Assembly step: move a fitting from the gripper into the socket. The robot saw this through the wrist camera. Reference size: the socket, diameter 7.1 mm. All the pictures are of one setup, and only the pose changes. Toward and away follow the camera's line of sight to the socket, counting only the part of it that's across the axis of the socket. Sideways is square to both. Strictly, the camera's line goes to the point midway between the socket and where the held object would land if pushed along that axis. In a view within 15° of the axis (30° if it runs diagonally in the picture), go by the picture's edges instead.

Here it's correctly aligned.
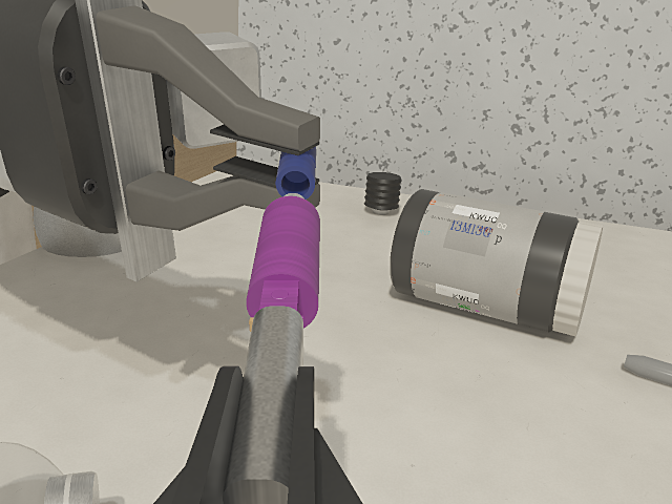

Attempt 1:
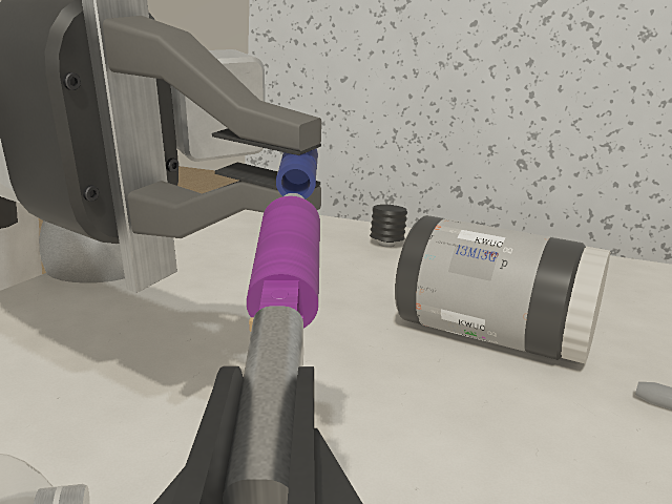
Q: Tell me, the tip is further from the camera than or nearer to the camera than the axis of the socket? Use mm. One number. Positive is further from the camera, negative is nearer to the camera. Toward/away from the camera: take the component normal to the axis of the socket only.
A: 1.5
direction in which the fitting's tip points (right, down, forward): [-0.01, -0.51, 0.86]

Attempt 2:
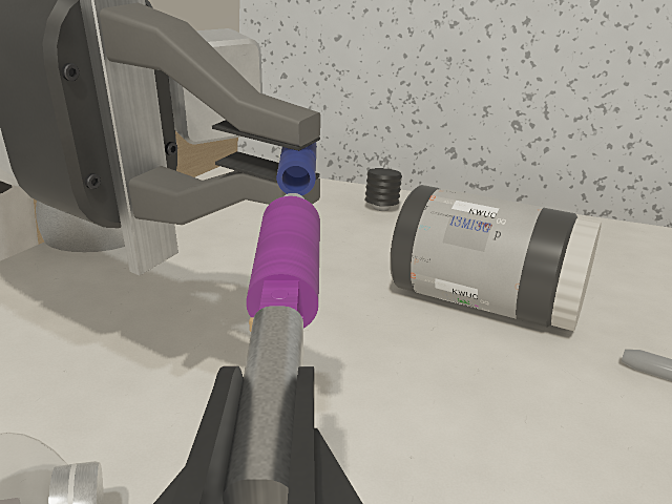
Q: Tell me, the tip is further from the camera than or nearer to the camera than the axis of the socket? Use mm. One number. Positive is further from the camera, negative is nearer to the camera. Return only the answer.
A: 0.0
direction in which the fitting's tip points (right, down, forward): [-0.01, -0.51, 0.86]

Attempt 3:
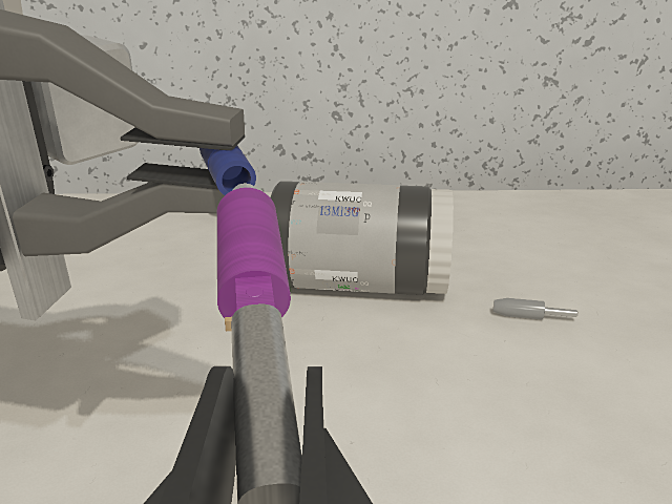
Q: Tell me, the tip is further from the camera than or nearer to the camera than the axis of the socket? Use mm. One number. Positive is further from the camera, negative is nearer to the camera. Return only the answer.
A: -0.2
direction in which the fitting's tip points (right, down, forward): [-0.16, -0.54, 0.83]

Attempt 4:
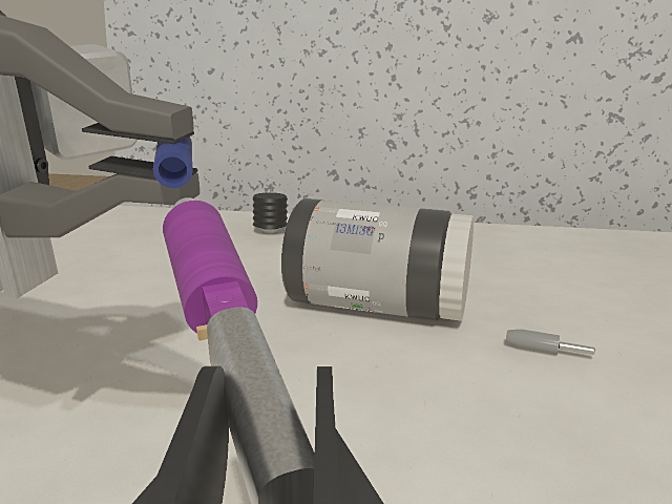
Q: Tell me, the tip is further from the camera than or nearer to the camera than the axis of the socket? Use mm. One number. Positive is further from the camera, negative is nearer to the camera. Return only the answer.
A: 1.3
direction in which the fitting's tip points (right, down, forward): [-0.35, -0.48, 0.80]

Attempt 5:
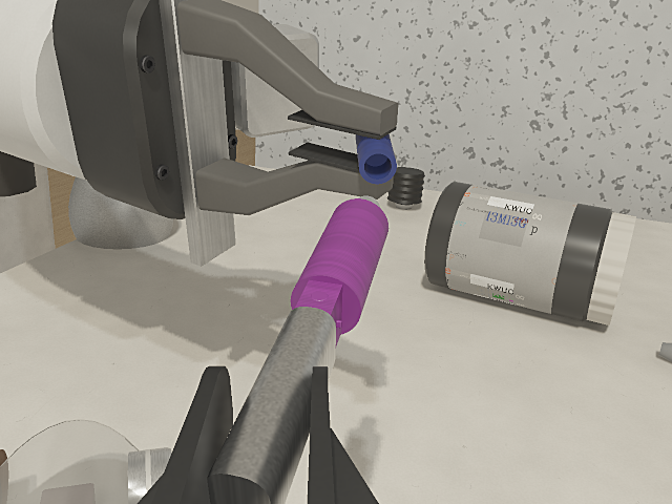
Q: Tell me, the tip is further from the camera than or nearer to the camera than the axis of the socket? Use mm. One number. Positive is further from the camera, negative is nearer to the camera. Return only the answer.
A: 0.7
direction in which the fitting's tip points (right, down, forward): [0.23, -0.49, 0.84]

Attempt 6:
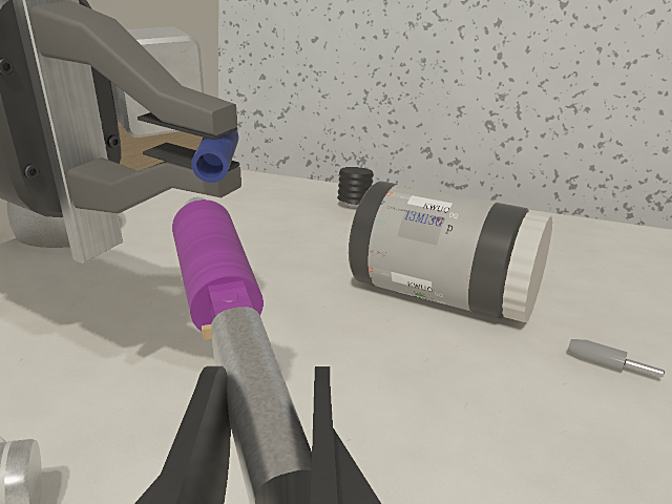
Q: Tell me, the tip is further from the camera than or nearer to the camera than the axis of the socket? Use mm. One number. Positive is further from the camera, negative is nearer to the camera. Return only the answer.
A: -1.7
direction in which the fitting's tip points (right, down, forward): [-0.32, -0.49, 0.81]

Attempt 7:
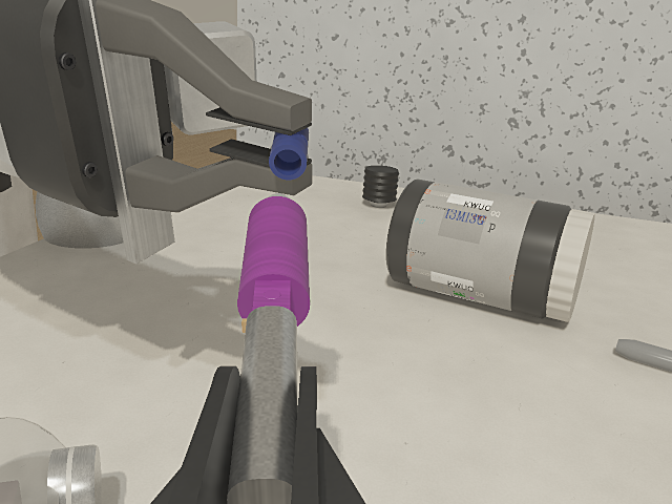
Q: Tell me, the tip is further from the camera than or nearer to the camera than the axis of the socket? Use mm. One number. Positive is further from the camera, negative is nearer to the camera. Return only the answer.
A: 2.5
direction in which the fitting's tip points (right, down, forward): [-0.06, -0.50, 0.86]
